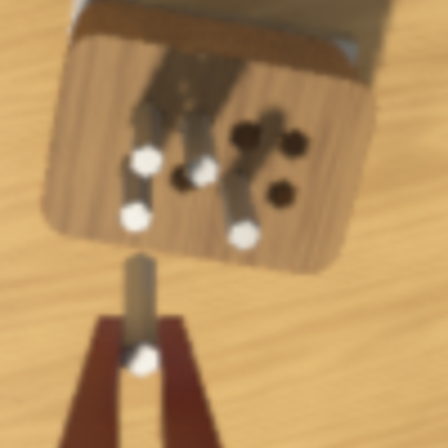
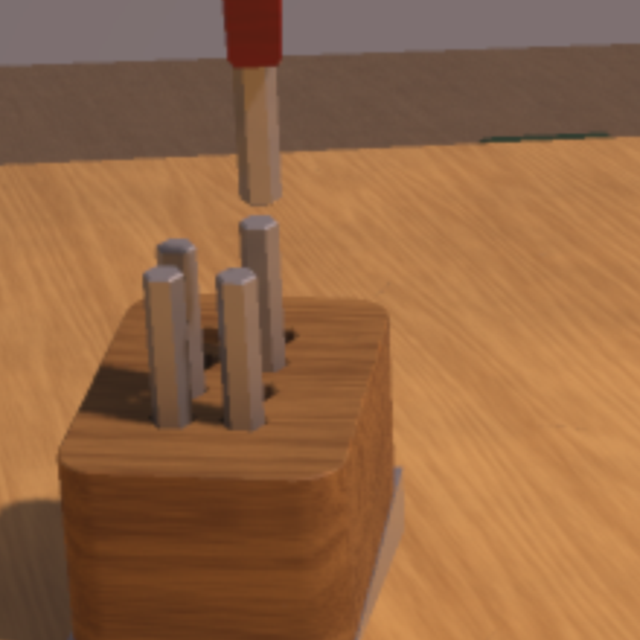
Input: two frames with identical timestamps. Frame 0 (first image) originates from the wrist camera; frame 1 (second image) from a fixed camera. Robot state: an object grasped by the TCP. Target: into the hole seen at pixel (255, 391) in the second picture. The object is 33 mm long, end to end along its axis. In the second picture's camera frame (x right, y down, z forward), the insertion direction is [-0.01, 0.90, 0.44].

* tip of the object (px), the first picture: (140, 266)
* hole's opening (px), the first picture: (185, 177)
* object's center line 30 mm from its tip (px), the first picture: (140, 350)
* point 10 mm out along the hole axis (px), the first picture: (187, 196)
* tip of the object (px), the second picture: (260, 199)
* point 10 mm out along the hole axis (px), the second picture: (252, 334)
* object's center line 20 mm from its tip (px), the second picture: (254, 76)
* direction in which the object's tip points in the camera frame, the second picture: [-0.01, 0.90, 0.44]
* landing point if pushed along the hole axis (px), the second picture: (272, 416)
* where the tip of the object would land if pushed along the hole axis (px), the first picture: (140, 189)

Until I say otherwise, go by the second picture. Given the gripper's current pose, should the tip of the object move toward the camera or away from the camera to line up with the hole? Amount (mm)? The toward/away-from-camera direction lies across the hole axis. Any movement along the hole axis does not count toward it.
away, 9 mm

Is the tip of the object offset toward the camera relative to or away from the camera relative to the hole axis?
toward

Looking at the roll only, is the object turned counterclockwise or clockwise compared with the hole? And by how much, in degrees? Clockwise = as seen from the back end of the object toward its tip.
Can't tell exactly from this view: somewhere between 7° clockwise and 26° counterclockwise. I'd look again from closer, or from another side.

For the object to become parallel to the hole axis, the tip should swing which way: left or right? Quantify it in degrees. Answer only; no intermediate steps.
0°

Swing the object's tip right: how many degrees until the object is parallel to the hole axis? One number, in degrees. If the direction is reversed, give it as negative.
0
